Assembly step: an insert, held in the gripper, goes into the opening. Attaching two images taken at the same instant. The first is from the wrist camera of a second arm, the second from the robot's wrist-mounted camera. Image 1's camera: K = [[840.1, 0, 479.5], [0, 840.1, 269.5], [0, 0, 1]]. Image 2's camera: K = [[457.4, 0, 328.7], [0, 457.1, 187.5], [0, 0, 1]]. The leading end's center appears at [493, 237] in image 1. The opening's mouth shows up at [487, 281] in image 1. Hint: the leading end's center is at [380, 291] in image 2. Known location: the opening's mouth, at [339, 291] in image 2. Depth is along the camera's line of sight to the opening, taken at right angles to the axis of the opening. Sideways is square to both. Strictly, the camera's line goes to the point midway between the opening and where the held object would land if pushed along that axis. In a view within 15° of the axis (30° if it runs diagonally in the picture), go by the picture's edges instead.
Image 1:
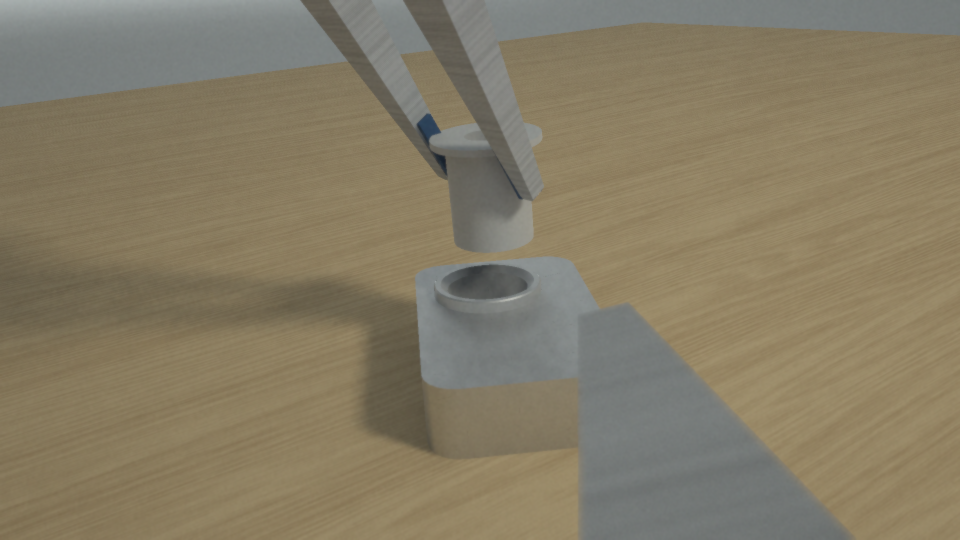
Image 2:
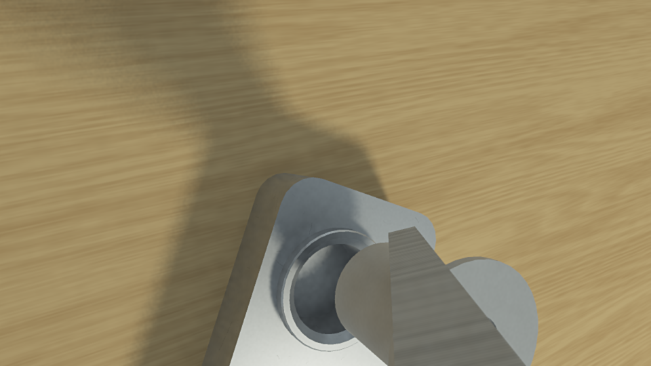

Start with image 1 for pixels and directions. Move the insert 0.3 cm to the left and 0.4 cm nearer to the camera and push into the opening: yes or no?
No. Tilt the insert's tail end 2° further from the camera, pivoting on its leading end. Then make that move, and slide it straight in.
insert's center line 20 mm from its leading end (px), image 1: [488, 173]
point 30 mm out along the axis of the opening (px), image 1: [481, 184]
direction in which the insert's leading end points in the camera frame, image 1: [0.08, 0.92, 0.39]
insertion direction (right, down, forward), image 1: [0.06, 0.93, 0.35]
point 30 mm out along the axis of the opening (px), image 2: [410, 334]
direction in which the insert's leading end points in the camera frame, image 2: [-0.42, -0.12, 0.90]
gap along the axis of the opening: 1.2 cm
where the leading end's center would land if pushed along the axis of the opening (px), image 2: [354, 278]
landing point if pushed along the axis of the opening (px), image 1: [495, 275]
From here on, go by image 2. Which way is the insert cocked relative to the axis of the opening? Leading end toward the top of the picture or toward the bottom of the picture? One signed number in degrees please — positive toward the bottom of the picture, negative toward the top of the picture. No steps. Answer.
-3
